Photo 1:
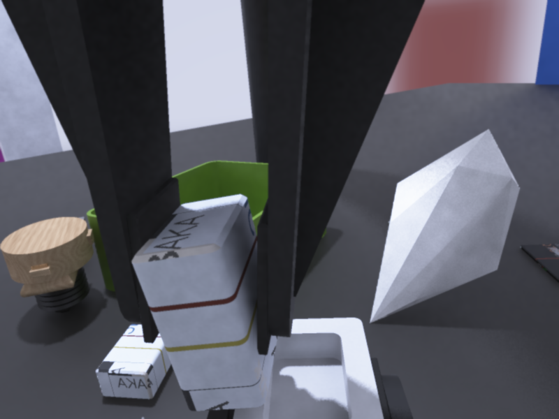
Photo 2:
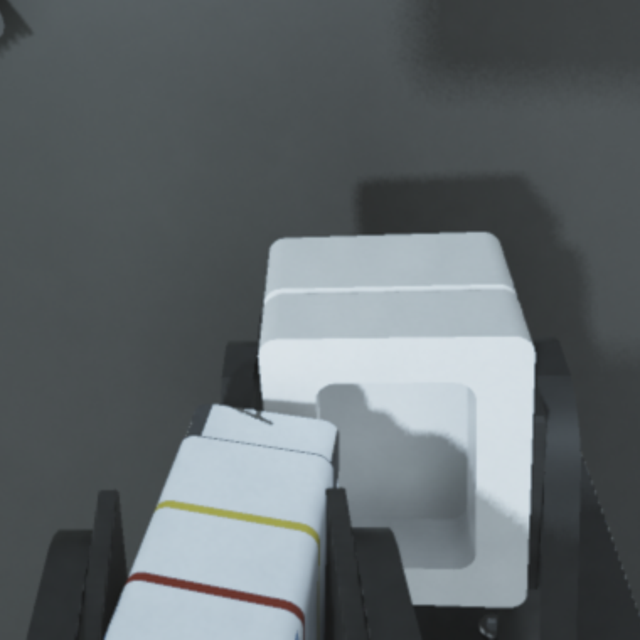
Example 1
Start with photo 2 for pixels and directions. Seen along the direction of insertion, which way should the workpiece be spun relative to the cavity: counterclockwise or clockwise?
It should be spun counterclockwise.
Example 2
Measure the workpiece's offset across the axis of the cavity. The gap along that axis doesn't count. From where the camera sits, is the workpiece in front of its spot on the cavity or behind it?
behind
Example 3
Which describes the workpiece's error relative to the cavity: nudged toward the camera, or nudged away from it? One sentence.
It's nudged away from the camera.
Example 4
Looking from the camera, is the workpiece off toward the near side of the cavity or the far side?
Far side
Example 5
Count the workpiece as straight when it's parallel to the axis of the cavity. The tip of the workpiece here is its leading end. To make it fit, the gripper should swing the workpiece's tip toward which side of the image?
Left
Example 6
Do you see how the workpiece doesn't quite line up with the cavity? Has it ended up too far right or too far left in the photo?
It's ended up too far left.
